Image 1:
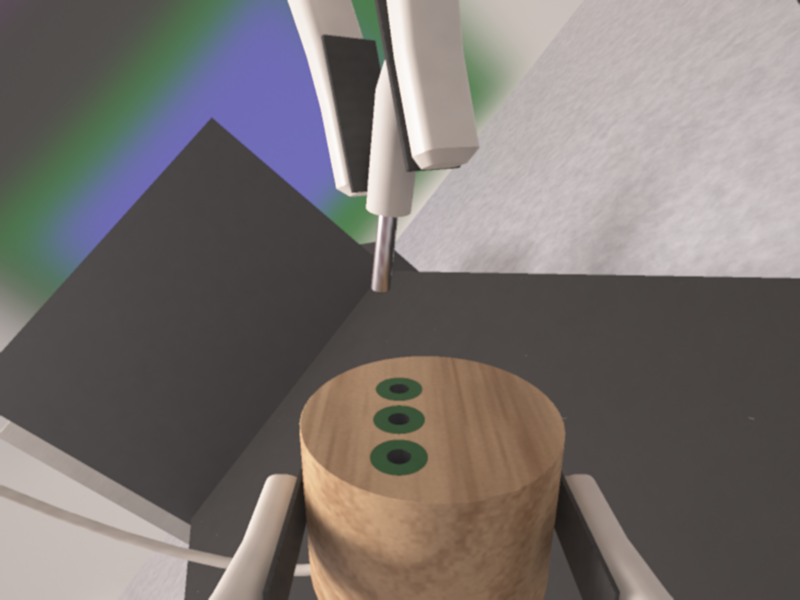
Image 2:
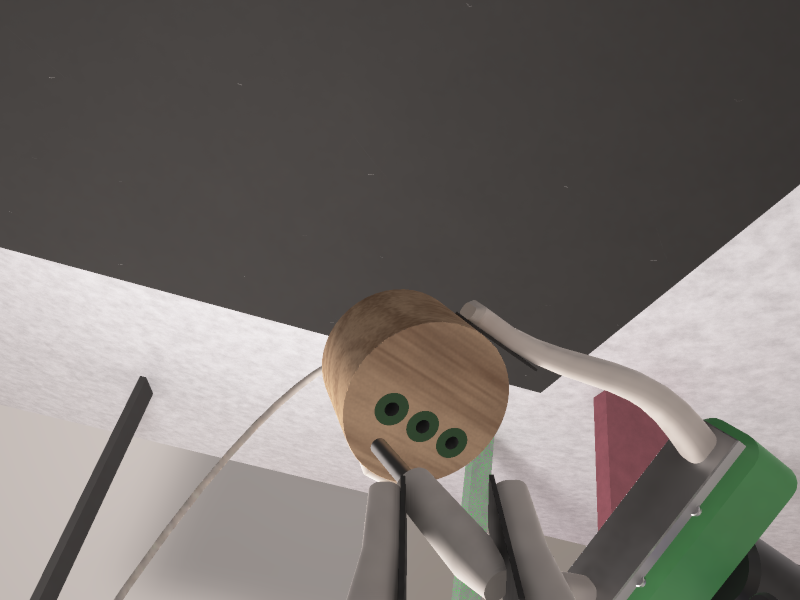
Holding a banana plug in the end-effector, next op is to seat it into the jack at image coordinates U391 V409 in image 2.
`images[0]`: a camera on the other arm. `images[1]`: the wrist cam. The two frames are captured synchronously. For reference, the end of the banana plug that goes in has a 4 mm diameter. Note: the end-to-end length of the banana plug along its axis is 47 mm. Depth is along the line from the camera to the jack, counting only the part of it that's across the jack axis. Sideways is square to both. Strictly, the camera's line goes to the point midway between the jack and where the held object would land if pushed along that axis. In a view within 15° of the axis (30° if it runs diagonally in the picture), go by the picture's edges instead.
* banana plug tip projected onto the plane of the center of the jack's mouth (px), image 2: [359, 407]
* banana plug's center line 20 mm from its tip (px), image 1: [389, 199]
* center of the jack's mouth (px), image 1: [399, 388]
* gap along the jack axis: 19.0 mm
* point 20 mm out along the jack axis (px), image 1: [399, 299]
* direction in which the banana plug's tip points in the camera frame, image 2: [-0.46, -0.26, 0.85]
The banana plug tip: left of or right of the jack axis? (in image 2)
left
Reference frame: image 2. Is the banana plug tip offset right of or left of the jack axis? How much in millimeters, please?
7.5 mm left
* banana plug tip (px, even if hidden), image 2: [377, 444]
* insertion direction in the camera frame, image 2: [-0.30, -0.28, 0.91]
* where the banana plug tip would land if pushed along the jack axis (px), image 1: [381, 370]
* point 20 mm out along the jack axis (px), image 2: [415, 447]
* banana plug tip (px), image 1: [380, 290]
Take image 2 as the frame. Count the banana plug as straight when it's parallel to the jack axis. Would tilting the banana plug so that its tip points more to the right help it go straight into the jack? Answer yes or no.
yes
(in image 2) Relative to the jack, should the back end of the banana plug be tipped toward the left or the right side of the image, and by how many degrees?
Toward the left side, 9.0 degrees
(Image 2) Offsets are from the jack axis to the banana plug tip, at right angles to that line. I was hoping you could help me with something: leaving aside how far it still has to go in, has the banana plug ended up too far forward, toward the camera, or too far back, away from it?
forward
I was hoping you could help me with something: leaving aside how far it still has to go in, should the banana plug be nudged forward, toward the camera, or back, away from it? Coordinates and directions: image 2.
back
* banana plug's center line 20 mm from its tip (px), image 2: [418, 492]
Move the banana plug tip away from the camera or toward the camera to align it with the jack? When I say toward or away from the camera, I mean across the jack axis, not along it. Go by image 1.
toward
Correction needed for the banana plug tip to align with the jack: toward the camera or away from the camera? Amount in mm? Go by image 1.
8.6 mm toward
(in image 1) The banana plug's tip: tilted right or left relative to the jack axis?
left
